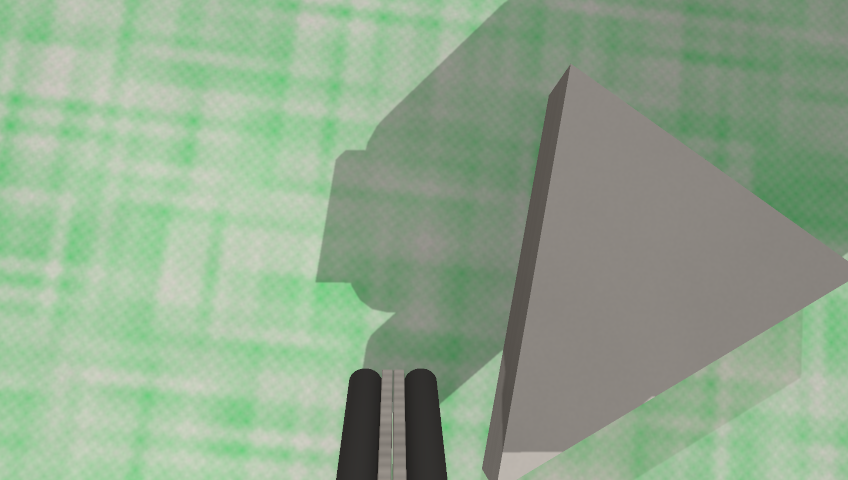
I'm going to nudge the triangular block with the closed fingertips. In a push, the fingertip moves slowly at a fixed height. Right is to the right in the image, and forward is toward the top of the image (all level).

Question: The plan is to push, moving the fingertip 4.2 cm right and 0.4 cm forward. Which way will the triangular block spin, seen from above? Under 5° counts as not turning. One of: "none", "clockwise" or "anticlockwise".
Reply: anticlockwise
